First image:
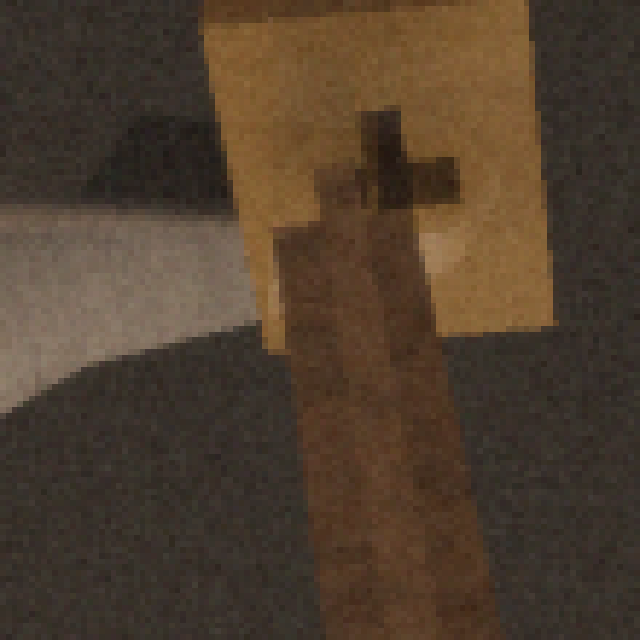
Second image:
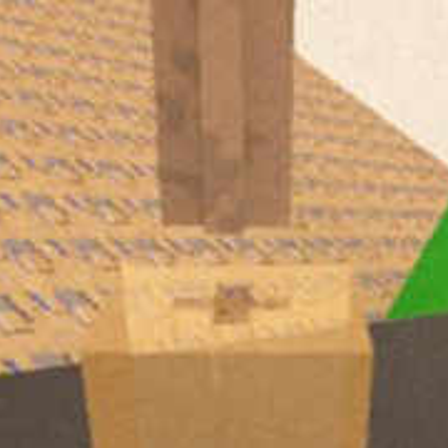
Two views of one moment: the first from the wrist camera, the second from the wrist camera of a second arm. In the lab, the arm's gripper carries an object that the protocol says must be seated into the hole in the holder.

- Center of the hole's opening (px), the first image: (388,186)
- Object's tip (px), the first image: (345,238)
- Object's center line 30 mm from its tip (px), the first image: (394,522)
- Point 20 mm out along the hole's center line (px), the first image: (393,353)
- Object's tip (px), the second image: (226,224)
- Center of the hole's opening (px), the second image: (232,303)
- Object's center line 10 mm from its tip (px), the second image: (224,51)
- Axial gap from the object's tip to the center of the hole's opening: 6 mm
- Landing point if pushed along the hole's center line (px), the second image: (229,316)
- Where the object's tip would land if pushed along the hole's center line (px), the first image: (345,188)
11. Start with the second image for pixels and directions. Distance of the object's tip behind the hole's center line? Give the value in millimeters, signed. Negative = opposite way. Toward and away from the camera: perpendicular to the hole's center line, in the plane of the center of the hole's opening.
-3
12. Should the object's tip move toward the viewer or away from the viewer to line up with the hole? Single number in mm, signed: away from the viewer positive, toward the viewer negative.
3
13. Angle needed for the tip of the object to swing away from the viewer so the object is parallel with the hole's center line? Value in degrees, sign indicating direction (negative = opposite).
5
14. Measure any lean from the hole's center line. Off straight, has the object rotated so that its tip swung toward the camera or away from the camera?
Toward the camera
